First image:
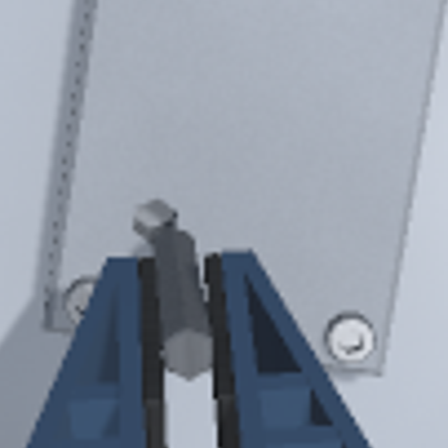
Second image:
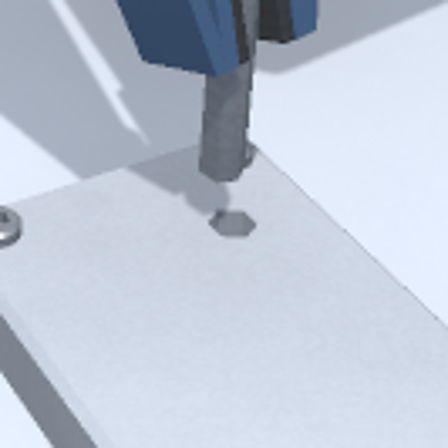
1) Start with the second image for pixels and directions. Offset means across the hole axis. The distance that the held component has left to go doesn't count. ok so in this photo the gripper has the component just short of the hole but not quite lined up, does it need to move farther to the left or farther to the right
farther to the right
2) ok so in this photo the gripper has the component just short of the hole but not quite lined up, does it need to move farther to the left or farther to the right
farther to the right
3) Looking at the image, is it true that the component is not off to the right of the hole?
Yes
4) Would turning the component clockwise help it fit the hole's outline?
Yes.
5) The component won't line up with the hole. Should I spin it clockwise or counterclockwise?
Spin it 12° clockwise.
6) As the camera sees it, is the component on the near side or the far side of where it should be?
the near side
